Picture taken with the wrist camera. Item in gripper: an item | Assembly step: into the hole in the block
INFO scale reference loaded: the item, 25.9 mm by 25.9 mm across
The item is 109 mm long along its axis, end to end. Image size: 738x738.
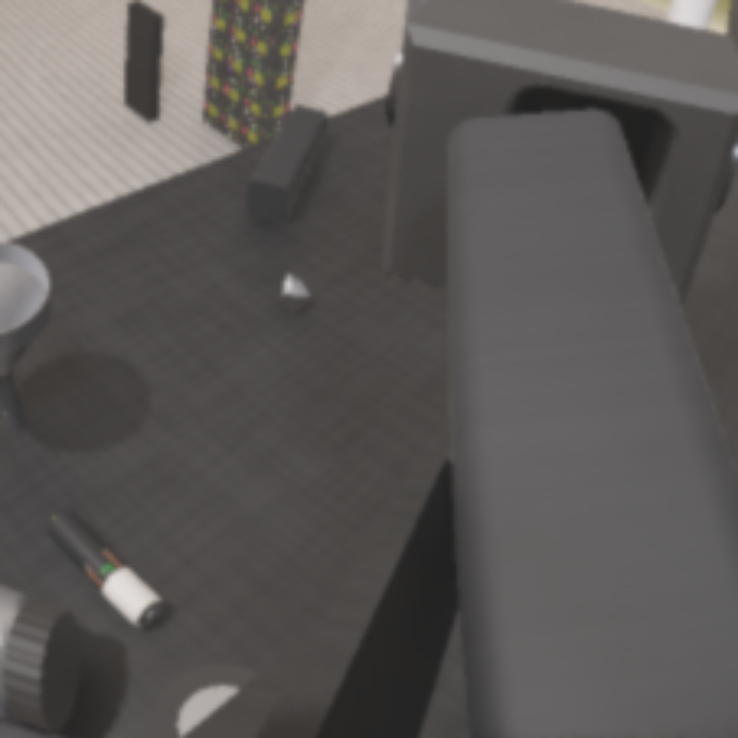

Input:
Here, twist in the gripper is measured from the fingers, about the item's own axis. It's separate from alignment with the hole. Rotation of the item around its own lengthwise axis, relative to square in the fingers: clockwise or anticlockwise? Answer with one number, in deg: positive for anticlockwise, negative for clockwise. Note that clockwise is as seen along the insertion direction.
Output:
-0.6

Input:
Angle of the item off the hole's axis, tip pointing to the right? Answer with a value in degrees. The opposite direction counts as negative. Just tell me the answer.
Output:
-13.2

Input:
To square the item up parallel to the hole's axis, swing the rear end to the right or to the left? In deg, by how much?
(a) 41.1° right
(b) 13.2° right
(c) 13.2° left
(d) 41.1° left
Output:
c

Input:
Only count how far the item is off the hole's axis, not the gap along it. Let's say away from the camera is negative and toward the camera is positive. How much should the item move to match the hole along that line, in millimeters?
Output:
-1 mm

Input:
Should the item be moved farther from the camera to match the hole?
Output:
Yes

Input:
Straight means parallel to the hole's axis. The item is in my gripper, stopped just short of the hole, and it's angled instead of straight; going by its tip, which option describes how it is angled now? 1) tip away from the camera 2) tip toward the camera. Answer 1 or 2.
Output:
2

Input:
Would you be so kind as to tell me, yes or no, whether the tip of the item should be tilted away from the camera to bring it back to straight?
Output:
Yes

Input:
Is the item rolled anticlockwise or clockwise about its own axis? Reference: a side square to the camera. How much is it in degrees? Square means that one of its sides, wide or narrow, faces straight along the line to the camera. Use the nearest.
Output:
Clockwise, 4.6°

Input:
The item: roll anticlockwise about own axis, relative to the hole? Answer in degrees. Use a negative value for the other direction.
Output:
12.0
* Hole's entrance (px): (581, 173)
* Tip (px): (537, 185)
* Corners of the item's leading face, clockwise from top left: (444, 120), (621, 107), (618, 240), (461, 254)
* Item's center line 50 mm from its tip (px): (583, 461)
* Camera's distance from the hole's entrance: 12.7 cm
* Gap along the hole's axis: 9 mm
